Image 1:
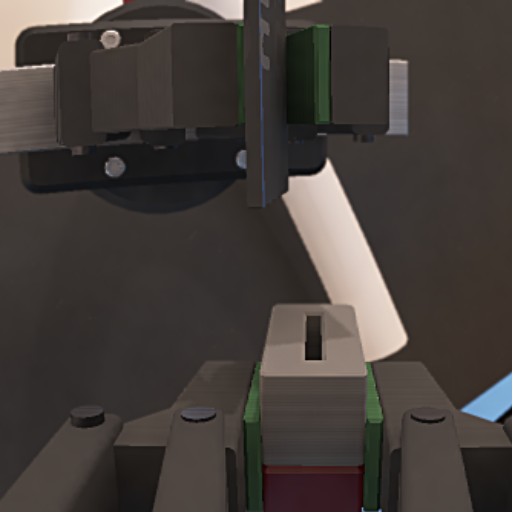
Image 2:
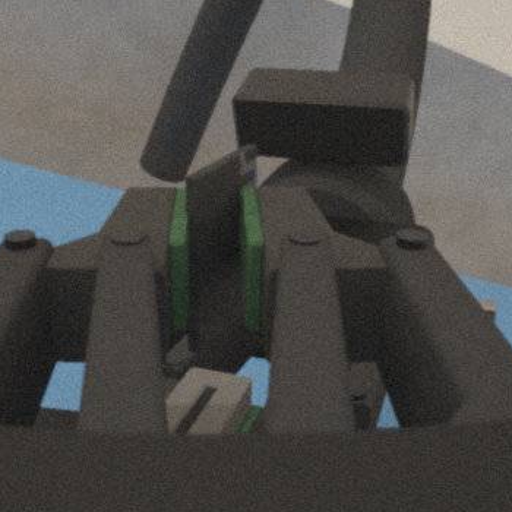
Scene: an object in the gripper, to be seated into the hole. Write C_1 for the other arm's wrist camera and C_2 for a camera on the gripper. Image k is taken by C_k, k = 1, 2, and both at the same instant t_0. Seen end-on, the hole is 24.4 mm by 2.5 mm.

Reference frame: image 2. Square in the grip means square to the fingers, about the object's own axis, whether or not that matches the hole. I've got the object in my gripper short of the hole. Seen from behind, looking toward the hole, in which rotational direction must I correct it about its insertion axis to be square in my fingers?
Counter-clockwise
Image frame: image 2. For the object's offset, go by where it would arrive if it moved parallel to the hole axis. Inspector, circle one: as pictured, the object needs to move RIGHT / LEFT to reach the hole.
Left
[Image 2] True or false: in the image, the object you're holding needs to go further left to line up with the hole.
True
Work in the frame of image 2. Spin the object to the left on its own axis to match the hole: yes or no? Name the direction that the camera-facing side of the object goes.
No
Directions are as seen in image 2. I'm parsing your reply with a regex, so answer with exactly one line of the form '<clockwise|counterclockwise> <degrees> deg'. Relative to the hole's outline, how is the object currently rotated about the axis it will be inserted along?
clockwise 6 deg
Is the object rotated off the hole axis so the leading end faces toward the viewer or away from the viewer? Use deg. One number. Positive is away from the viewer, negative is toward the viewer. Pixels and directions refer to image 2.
1
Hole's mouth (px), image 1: (313,333)
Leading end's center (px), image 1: (270,199)
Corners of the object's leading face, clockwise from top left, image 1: (247,208), (276,191), (288,191), (262,208)
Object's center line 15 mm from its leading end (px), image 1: (268,98)
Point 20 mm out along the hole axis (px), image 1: (313,206)
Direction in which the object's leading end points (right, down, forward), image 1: [0.01, 0.95, 0.32]
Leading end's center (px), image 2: (223,324)
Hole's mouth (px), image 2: (191,414)
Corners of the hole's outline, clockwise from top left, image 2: (206,383), (217,385), (173,449), (161,446)
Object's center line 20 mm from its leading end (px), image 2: (224,224)
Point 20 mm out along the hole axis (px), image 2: (189,328)
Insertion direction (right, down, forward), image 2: [0.01, 0.96, 0.26]
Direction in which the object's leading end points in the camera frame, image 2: [0.00, 0.96, 0.28]
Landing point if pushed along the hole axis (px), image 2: (223,416)
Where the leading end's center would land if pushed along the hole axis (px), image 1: (271,336)
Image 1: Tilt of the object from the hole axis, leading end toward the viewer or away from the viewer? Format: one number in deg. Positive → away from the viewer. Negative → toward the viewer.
-1
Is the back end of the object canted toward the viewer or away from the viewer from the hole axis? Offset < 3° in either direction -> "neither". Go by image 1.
neither
